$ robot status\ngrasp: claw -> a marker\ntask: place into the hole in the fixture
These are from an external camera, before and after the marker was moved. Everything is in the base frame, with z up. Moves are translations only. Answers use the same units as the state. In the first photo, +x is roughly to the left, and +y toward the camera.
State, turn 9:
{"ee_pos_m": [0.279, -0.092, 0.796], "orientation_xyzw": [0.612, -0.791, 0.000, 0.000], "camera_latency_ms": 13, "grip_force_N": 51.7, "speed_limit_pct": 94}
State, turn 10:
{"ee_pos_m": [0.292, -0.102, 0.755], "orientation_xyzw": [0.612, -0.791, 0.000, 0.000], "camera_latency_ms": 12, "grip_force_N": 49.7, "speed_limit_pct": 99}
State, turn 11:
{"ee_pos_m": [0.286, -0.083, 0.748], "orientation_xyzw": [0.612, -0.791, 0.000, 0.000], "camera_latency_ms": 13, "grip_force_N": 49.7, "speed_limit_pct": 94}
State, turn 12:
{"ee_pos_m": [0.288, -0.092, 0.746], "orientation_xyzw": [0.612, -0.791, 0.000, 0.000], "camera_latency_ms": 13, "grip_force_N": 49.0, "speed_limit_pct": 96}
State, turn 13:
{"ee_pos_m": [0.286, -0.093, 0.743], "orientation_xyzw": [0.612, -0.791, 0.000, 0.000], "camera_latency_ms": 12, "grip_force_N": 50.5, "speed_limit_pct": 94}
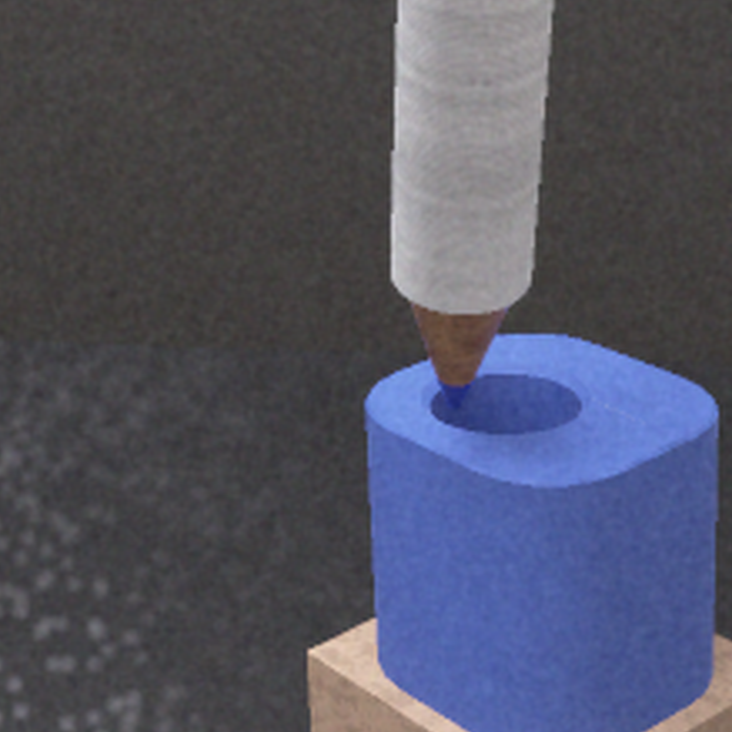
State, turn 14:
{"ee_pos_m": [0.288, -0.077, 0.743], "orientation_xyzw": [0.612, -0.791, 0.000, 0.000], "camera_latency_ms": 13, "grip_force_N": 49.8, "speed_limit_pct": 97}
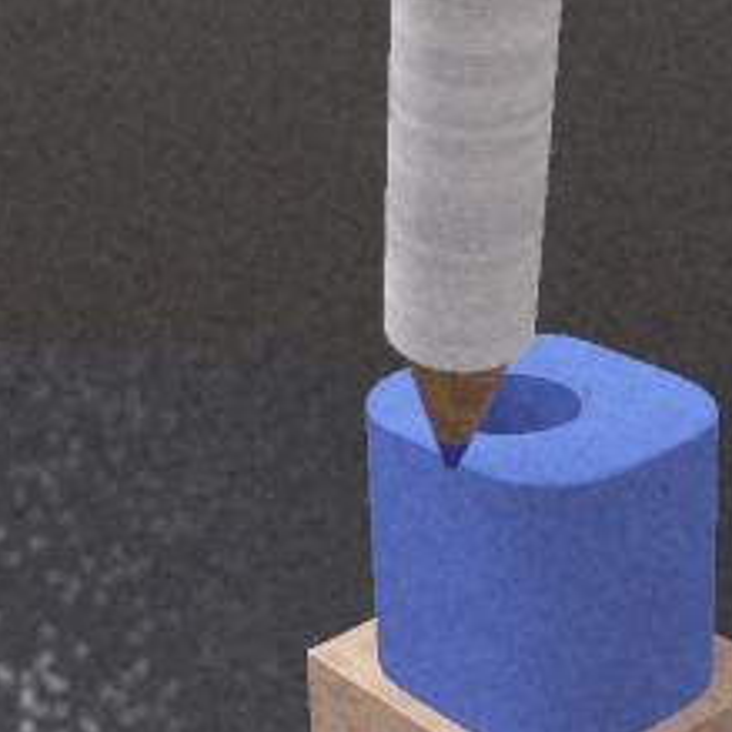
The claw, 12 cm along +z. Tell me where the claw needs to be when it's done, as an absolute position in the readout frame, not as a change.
[0.288, -0.077, 0.863]
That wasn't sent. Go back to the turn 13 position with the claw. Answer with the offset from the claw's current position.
[-0.002, -0.016, 0.000]
